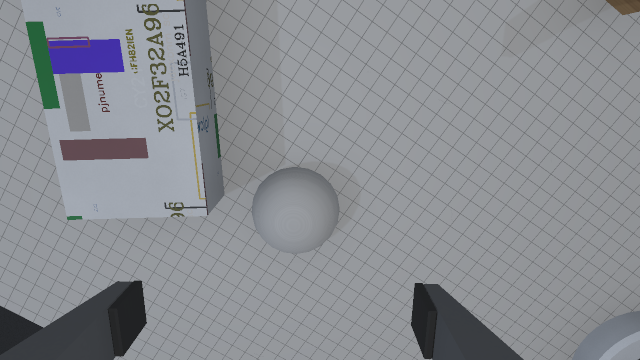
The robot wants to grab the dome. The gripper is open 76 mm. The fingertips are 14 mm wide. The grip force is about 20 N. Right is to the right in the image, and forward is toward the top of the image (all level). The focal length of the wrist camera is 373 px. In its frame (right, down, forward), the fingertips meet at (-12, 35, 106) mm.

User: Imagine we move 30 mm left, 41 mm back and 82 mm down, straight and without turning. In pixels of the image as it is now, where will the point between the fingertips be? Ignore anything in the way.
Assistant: (240, 282)

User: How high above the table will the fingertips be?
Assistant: 49 mm

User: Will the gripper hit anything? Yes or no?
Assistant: No

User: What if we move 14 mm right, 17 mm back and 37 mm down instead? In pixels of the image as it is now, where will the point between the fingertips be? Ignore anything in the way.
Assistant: (324, 287)

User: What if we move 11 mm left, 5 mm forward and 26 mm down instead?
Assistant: (256, 248)

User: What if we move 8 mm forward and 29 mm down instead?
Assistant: (286, 237)
